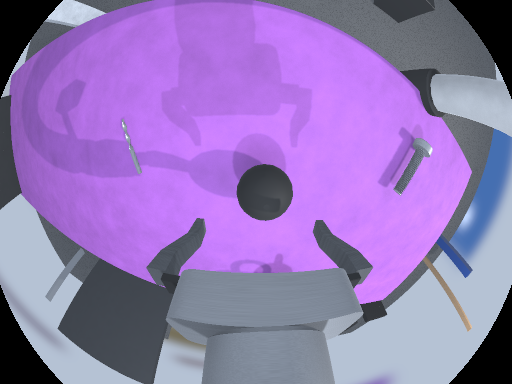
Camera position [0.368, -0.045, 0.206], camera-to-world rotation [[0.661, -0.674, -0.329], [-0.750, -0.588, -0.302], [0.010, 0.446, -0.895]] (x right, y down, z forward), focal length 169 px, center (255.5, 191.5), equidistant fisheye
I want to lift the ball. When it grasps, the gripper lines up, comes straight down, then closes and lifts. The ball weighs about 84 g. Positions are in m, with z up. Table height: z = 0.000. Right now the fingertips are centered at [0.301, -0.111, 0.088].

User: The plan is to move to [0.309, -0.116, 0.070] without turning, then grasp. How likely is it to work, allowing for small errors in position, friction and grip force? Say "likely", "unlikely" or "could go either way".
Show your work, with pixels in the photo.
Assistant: Open fingertips: [218, 211] and [317, 213]
Their height above the table: 0.070 m
Way in: clear.
Between the pads: nothing. They close 0.005 m short of it.
Answer: unlikely
